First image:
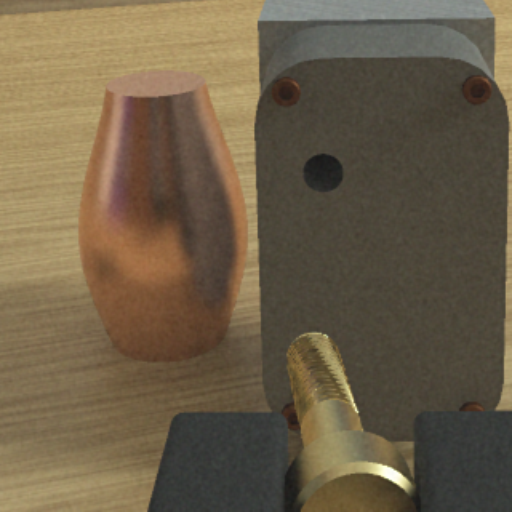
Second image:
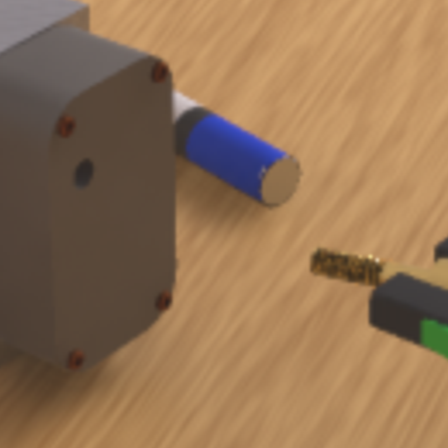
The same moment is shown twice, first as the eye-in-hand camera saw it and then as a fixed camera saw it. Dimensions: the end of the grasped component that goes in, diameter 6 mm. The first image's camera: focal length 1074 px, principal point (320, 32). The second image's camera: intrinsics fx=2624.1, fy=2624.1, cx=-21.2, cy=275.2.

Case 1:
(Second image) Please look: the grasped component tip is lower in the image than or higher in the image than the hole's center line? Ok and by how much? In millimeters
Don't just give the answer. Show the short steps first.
Tip at (315, 260), hole at (83, 174)
Gap along the axis ≈ 62.1 mm
Pushed straight in, it lands at (83, 168)
Its miss has a component of 4.6 px up in the image
Scale that way ≈ 4.63 px/mm
Offset = 4.6 / 4.63 = 1.0 mm
Answer: Higher, 1.0 mm
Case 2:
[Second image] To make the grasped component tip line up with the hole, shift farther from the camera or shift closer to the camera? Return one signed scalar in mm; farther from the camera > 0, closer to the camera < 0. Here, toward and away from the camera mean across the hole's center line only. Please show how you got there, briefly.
The second image: tip at (315, 260), hole at (83, 174)
The first image: tip at (312, 356), hole at (323, 173)
Let g be the gap along the axis, d the offset away from the second image's camera, and s the offset downward in the second image
s ≈ -1.0 mm
In the second image it looks 50.0 mm out along the axis: 0.81 g + 0.58 d = 50.0
In the first image it looks -0.2 mm across the axis (right is positive): 0.84 d - 0.55 s = -0.2
Solving: g = 62.4 mm, d = -0.9 mm
Answer: 0.9
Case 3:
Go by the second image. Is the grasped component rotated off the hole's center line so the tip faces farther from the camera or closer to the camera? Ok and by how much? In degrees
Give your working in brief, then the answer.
If it were straight, the grasped component would be seen about 60° from end-on
It's seen about 64° from end-on
Its rear end leans 64 - 60 = 4° farther from the camera, so its tip points closer to the camera
Answer: Closer, 4°
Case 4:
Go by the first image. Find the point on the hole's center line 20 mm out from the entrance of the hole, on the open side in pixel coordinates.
(320, 219)
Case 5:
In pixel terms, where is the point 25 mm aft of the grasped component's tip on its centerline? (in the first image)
(343, 478)
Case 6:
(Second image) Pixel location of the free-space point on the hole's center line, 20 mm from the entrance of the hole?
(155, 202)
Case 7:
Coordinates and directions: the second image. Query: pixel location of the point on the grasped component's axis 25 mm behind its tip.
(428, 284)
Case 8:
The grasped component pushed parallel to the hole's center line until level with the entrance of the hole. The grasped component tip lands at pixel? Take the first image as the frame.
(322, 165)
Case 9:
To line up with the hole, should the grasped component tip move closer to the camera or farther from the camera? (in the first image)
Farther
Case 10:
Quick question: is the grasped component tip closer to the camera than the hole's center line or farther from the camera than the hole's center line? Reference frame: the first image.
Closer
